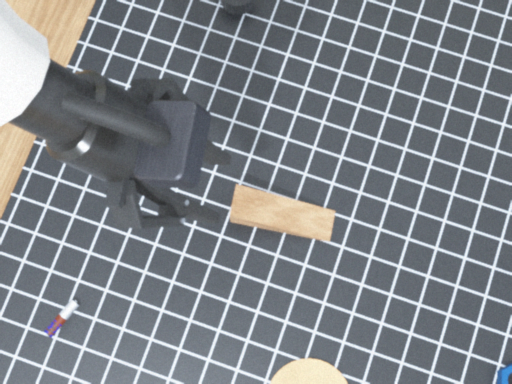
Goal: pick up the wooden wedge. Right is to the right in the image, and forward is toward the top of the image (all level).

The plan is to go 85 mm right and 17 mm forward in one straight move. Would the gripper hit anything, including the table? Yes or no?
No
